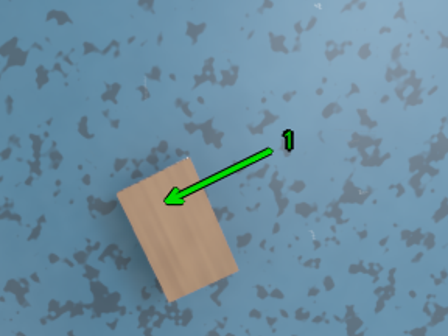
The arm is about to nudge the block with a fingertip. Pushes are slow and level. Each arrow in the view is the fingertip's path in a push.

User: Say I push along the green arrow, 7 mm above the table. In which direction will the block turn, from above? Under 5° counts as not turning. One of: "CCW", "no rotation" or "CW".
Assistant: CCW
